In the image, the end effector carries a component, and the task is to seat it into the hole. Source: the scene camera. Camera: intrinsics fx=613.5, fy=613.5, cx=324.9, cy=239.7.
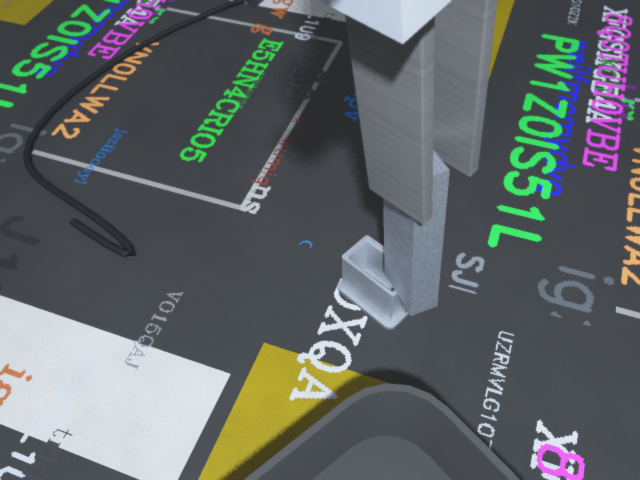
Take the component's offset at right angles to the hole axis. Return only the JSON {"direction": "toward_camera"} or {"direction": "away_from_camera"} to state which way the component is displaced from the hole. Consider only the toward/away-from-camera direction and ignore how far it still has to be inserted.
{"direction": "toward_camera"}
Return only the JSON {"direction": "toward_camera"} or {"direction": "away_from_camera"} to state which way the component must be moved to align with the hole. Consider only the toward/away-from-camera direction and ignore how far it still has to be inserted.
{"direction": "away_from_camera"}
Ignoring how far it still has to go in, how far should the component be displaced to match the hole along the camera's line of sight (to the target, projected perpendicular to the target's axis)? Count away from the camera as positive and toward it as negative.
+11.0 mm
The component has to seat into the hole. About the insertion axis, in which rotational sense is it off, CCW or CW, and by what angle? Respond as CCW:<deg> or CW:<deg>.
CW:25
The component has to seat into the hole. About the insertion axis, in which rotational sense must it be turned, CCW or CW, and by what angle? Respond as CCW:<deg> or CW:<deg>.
CCW:25
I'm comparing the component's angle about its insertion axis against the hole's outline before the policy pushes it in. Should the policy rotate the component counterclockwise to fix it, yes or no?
Yes.
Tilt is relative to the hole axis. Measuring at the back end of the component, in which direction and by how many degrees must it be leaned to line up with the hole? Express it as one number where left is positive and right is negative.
-4°
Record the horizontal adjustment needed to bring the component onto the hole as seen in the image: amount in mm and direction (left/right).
13.5 mm left
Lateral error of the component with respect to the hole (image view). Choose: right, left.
Right
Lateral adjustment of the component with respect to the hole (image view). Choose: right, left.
Left
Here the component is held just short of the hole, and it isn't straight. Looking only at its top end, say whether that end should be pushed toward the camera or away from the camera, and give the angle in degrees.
Toward the camera, 2°
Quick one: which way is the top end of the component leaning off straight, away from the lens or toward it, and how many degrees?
Away from the lens, 2°
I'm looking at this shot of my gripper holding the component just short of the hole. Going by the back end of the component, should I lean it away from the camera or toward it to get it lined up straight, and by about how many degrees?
Toward the camera, 2°
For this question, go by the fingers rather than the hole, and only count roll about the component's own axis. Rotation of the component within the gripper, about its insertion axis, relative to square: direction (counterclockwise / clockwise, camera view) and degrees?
clockwise, 24°
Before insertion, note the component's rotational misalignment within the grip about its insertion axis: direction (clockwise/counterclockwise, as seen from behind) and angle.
Clockwise, 24°
